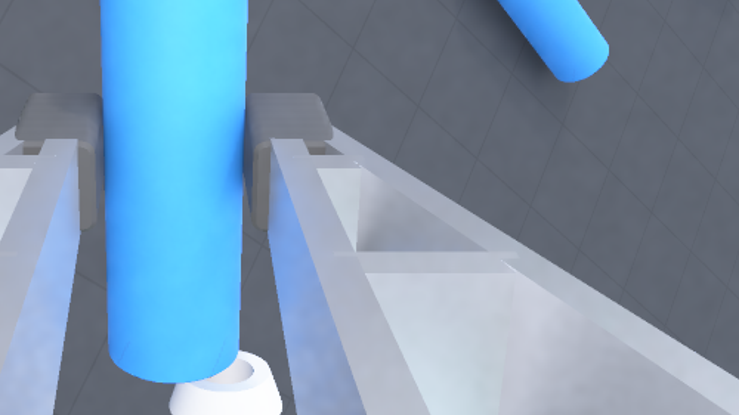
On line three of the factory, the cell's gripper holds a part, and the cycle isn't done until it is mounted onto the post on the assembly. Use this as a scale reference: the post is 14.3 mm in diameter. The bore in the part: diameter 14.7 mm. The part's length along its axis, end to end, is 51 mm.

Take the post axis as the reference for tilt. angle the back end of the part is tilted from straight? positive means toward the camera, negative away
+4.4°
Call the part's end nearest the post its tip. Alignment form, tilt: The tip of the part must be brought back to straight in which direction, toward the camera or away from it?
The tip must be brought back 4.4° toward the camera.
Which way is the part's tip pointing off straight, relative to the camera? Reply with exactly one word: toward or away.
away
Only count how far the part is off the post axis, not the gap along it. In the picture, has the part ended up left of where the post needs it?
Yes
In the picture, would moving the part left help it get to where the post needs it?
No
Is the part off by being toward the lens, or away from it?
Away from the lens, 4 mm.
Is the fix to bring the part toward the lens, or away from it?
Toward the lens, 4 mm.
